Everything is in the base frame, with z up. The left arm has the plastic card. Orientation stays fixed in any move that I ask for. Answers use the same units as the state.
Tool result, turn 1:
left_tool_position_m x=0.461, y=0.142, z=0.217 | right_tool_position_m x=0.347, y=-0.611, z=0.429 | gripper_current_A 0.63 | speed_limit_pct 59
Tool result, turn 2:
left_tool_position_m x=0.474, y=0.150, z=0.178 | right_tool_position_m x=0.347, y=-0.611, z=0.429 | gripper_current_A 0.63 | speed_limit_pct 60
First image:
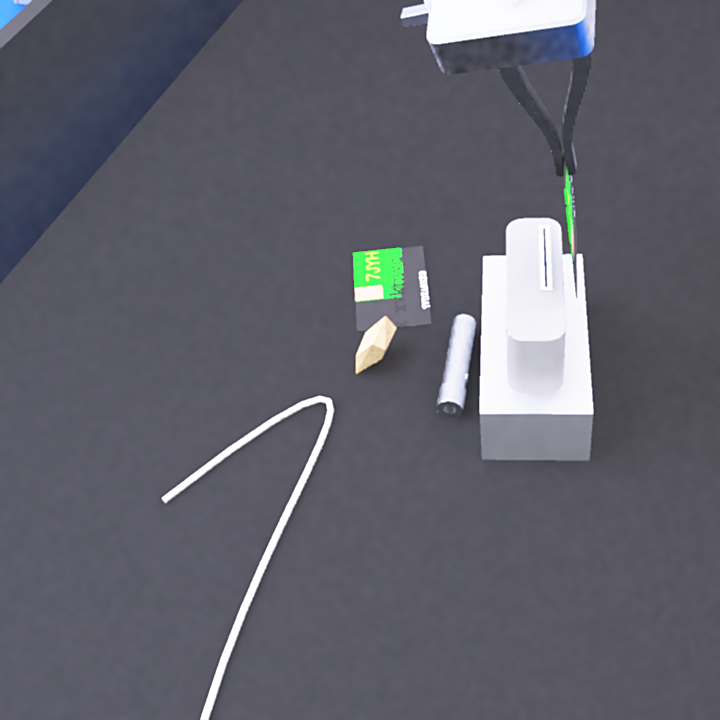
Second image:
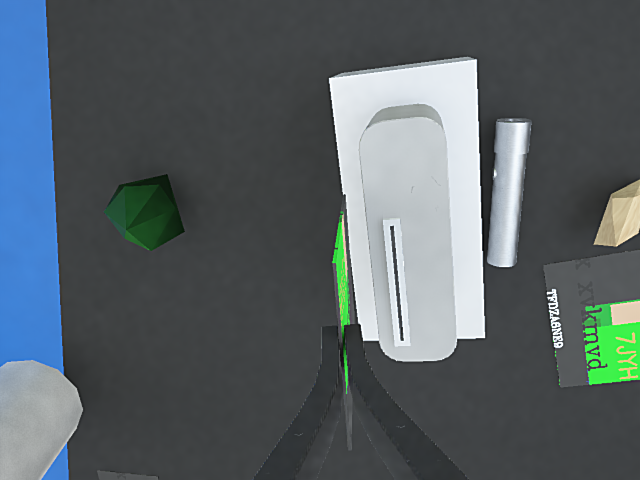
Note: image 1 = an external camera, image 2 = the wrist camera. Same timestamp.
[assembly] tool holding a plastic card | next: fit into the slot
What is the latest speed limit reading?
60%
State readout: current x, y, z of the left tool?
x=0.474, y=0.150, z=0.178
